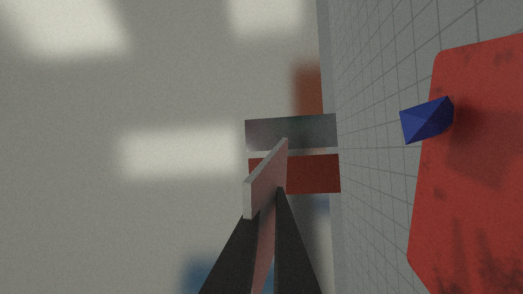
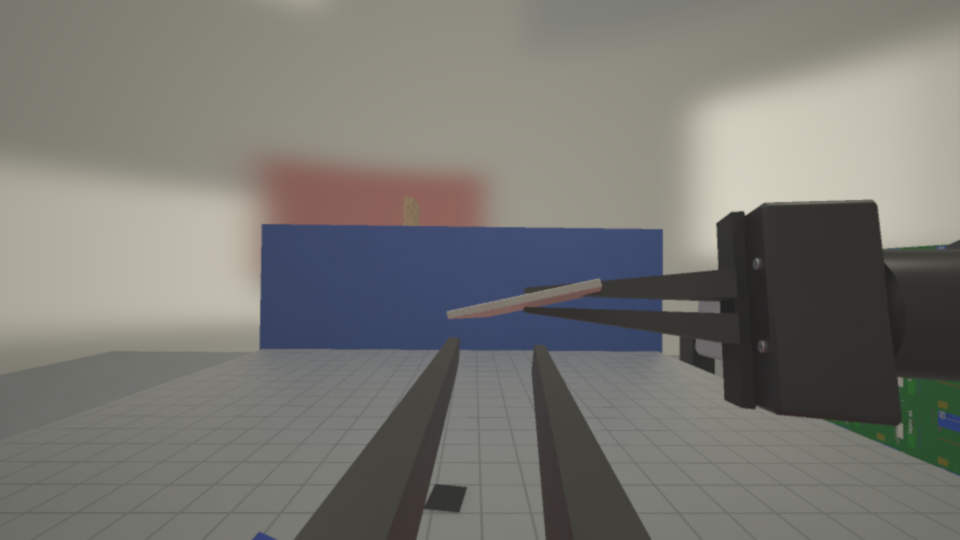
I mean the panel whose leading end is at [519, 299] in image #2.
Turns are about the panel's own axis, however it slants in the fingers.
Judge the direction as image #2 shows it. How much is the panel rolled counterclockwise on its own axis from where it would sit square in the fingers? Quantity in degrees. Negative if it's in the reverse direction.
13.5
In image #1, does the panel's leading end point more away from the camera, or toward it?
away
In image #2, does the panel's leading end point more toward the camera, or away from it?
toward
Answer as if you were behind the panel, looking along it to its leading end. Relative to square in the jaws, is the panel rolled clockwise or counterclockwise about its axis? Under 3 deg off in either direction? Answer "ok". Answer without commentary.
clockwise
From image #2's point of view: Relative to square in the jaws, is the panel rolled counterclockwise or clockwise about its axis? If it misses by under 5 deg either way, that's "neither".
counterclockwise
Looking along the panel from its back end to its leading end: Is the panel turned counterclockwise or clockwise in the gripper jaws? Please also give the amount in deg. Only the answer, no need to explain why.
13.5 deg clockwise
